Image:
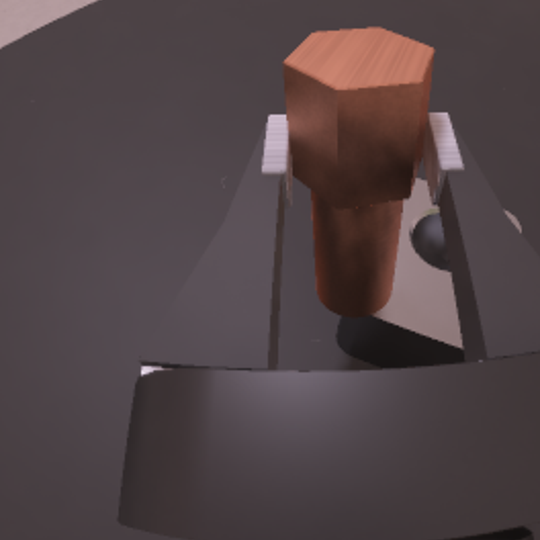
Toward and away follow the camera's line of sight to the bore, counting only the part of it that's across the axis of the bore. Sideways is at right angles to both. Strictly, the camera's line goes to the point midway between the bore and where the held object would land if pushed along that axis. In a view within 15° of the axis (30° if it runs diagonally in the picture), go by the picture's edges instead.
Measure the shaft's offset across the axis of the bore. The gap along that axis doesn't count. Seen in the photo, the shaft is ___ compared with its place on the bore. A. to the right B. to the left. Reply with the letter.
B

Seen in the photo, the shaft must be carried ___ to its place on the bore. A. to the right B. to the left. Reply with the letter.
A

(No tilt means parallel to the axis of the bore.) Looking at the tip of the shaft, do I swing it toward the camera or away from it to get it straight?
Away

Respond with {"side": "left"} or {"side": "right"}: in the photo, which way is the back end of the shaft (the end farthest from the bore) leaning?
{"side": "left"}

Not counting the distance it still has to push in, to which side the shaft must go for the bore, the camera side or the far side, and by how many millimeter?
To the far side, 51.9 mm.

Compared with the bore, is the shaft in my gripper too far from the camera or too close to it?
It's too close to the camera.
